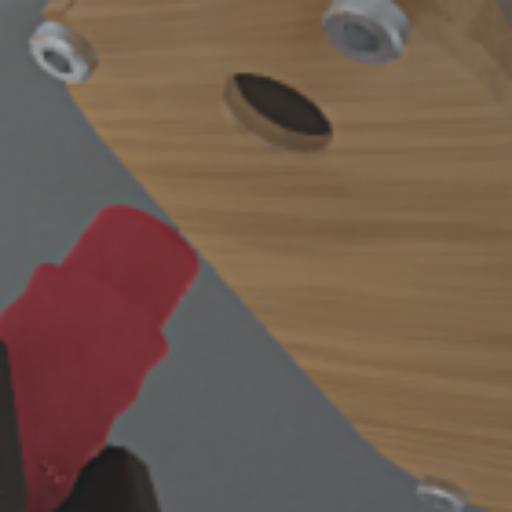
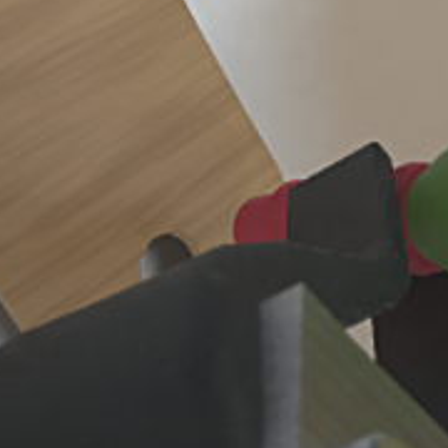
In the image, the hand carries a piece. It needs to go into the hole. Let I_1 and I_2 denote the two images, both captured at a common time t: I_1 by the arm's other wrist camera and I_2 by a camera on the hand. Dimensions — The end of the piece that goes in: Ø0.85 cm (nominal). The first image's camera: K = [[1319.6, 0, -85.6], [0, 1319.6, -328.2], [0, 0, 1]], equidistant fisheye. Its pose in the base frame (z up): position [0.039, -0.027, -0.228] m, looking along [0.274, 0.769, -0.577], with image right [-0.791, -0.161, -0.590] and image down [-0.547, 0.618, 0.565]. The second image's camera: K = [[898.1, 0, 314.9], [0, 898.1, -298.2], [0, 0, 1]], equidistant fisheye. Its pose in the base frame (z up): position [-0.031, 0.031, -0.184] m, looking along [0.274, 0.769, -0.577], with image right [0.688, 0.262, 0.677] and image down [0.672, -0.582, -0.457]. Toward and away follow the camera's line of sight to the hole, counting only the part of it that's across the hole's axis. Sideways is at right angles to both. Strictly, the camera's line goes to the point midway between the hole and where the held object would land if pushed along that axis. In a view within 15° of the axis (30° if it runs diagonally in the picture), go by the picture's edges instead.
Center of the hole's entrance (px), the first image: (274, 117)
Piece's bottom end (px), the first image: (149, 240)
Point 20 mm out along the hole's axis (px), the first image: (129, 344)
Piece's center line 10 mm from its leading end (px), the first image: (72, 350)
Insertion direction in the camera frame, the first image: [0.59, -0.56, 0.58]
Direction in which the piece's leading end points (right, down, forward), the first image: [0.59, -0.56, 0.58]
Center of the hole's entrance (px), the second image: (174, 269)
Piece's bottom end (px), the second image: (261, 232)
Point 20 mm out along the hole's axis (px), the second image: (289, 268)
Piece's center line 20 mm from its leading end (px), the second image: (397, 220)
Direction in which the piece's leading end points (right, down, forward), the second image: [-0.68, 0.45, 0.58]
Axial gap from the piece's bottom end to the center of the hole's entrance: 10.8 mm
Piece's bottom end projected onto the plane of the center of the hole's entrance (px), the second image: (203, 235)
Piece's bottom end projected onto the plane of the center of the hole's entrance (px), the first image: (223, 128)
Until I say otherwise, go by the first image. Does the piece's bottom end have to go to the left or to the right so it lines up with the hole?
Right
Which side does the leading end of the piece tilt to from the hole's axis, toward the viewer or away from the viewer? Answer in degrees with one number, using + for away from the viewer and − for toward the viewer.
0
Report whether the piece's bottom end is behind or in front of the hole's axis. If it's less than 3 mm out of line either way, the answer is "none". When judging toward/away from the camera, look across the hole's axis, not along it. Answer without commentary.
Behind
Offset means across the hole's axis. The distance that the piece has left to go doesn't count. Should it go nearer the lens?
Yes
